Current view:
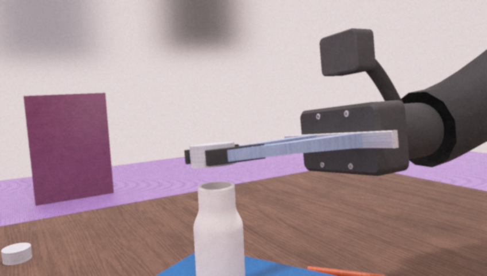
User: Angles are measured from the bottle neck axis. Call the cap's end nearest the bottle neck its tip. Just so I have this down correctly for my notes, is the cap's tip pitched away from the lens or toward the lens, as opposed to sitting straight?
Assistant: Toward

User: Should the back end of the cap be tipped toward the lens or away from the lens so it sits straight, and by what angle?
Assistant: Toward the lens, 6°

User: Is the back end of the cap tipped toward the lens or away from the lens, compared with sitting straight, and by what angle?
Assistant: Away from the lens, 6°

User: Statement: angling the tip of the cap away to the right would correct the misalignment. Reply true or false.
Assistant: false
